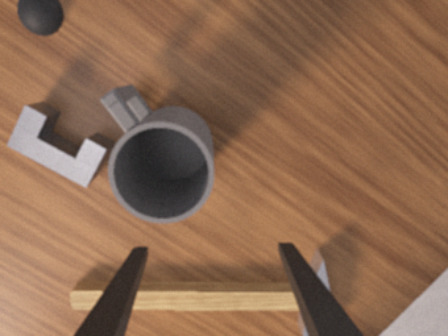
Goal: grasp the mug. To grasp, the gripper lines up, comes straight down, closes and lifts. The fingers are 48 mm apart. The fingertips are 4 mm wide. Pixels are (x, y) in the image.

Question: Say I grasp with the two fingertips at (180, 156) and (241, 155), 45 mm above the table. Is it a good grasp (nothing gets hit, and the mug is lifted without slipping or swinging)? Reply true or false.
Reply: true
